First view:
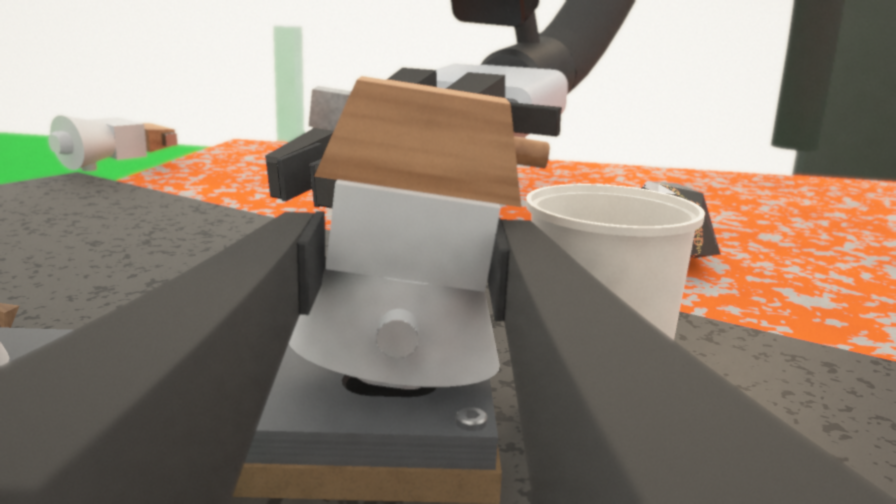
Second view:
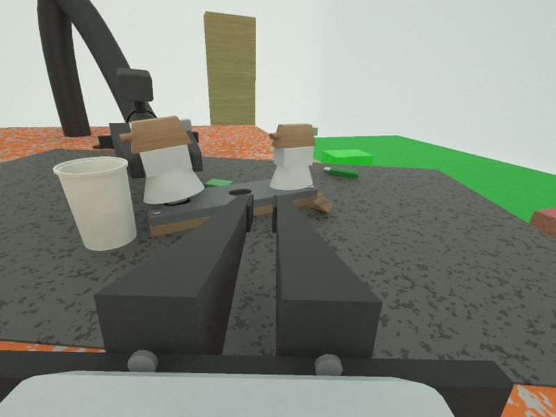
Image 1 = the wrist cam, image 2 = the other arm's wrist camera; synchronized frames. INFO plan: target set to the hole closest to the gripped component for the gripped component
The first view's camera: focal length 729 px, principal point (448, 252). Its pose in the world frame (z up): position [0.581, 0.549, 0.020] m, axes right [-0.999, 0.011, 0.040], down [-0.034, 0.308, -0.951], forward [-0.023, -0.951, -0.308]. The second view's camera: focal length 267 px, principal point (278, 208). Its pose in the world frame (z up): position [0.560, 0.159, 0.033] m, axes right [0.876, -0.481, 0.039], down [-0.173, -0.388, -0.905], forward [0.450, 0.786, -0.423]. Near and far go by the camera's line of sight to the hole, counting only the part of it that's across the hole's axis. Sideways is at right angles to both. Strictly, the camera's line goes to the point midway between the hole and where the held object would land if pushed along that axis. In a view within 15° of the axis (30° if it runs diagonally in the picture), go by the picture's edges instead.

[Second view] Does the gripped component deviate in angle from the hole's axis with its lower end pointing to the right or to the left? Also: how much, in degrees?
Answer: 7° right
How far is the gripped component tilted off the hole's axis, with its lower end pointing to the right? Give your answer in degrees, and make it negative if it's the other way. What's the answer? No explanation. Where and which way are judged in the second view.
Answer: +7
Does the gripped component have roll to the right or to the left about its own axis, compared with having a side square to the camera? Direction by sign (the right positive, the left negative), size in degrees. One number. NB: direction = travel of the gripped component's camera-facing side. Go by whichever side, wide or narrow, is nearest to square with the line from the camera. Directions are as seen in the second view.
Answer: +4
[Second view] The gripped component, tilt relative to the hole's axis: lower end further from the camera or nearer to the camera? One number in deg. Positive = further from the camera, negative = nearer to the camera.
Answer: +1
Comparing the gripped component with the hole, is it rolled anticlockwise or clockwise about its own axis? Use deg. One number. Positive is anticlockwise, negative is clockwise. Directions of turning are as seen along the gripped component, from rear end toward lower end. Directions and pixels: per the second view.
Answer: 0
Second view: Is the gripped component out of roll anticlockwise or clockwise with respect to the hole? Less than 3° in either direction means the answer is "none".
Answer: none
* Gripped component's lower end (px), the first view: (391, 376)
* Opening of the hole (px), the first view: (391, 380)
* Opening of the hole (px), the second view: (177, 201)
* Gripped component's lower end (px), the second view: (176, 200)
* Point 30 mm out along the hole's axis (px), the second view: (172, 168)
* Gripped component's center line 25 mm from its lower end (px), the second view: (169, 173)
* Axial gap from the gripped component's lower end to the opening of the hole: 0.0012 m
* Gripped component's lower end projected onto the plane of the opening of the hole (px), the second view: (177, 201)
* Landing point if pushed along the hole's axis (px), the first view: (391, 380)
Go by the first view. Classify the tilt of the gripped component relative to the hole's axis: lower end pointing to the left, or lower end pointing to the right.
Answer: Left
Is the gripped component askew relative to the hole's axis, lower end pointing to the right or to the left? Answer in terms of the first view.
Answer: Left
